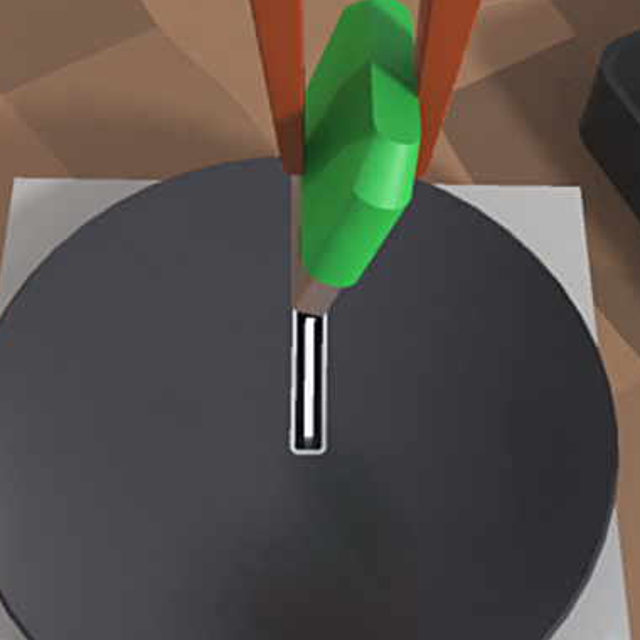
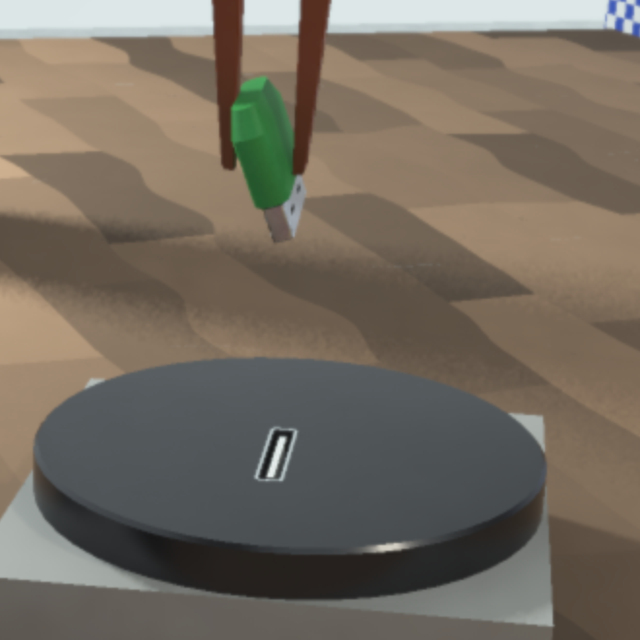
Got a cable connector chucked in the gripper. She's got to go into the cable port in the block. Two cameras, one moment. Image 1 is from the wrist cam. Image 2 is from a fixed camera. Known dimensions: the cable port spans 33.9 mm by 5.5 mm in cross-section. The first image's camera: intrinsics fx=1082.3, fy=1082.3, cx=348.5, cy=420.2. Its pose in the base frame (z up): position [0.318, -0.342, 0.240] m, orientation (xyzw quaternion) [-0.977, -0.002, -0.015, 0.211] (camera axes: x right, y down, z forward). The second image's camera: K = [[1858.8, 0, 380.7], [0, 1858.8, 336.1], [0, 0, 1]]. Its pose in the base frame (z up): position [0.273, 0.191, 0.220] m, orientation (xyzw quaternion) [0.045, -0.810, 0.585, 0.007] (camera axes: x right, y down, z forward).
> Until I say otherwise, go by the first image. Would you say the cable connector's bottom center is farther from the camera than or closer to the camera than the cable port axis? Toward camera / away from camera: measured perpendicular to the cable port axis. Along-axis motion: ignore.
closer

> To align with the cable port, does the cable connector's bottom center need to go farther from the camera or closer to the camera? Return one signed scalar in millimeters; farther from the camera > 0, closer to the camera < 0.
5

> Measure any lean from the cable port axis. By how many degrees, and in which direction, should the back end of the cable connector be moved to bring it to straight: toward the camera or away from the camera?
5°, toward the camera

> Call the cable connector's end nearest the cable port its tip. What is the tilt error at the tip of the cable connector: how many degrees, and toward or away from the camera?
5° toward the camera

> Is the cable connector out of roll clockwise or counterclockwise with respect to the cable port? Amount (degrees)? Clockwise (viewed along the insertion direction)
0 degrees
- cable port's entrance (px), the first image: (309, 374)
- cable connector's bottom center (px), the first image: (307, 223)
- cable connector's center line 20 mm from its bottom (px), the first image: (357, 133)
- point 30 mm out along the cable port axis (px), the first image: (308, 298)
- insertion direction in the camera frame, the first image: [-0.03, 0.41, 0.91]
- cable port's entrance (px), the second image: (276, 453)
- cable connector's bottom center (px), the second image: (290, 217)
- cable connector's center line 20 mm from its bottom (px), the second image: (265, 141)
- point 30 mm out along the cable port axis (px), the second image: (282, 341)
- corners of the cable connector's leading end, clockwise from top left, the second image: (287, 196), (307, 191), (294, 238), (273, 244)
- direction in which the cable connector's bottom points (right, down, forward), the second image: [0.28, 0.88, 0.37]
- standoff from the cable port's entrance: 60 mm
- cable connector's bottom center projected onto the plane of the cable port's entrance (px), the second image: (279, 446)
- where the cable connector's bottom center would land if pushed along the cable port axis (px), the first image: (308, 396)

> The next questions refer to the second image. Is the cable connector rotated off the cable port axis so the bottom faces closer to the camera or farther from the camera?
farther

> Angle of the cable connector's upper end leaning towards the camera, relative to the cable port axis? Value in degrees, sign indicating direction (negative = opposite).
4

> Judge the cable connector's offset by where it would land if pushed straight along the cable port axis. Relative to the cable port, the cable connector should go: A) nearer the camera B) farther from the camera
A

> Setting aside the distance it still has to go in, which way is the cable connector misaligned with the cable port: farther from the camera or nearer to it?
Farther
